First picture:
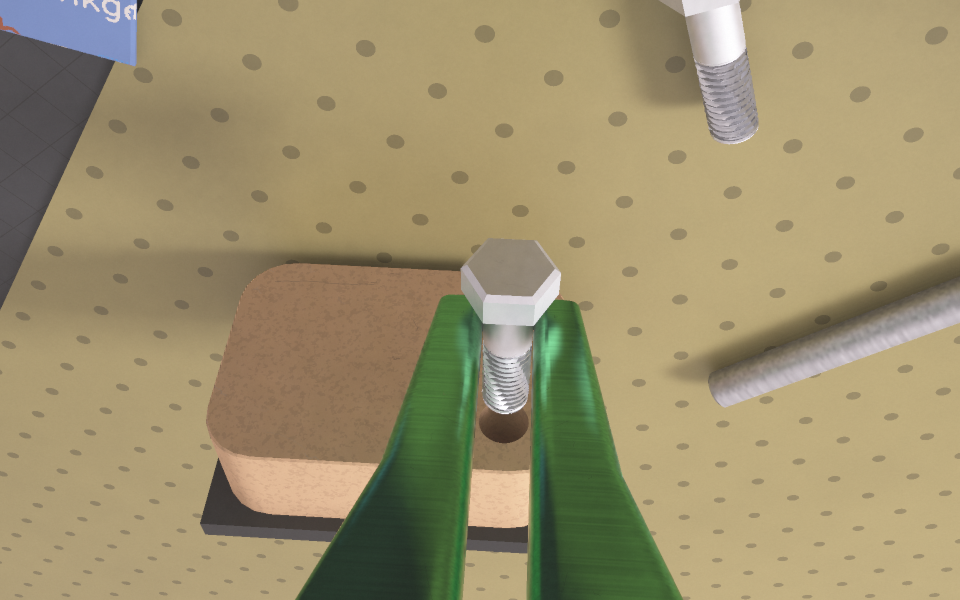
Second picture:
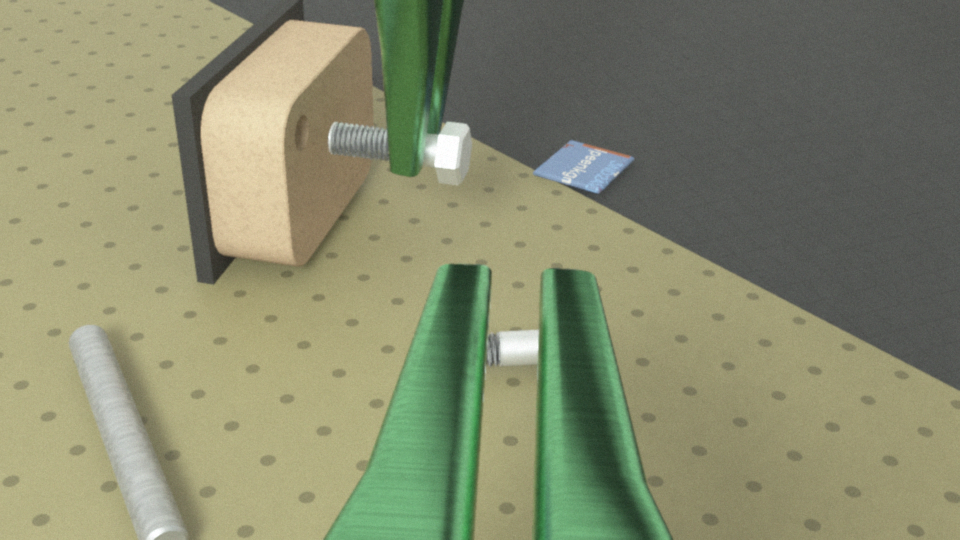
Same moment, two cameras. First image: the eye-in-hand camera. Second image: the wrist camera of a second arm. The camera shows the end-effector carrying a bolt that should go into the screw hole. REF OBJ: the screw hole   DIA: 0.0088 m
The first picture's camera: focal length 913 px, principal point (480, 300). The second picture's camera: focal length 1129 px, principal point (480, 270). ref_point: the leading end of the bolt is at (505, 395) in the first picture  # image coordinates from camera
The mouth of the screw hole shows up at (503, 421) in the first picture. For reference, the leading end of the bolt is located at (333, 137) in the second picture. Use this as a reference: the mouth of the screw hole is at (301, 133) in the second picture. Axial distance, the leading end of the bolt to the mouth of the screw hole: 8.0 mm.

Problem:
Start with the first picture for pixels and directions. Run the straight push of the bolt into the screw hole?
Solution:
Yes. It's lined up and straight, so push it straight in.
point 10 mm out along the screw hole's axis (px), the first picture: (505, 389)
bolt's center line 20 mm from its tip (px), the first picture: (508, 321)
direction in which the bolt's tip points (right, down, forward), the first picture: [0.00, 0.64, 0.76]
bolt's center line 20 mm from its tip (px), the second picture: (414, 148)
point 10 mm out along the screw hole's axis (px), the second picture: (341, 138)
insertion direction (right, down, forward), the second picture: [-0.97, -0.15, 0.19]
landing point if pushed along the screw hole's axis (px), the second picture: (301, 133)
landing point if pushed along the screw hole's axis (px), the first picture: (503, 421)
